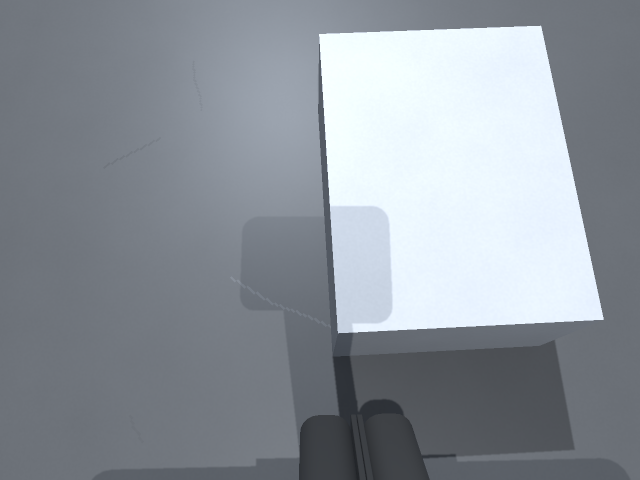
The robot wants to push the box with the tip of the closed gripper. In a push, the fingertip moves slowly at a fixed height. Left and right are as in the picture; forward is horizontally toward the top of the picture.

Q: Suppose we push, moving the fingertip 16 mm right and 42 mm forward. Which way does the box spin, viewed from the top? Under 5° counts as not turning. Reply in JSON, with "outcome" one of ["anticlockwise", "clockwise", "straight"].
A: {"outcome": "straight"}

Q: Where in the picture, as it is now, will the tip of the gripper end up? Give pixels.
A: [411, 273]
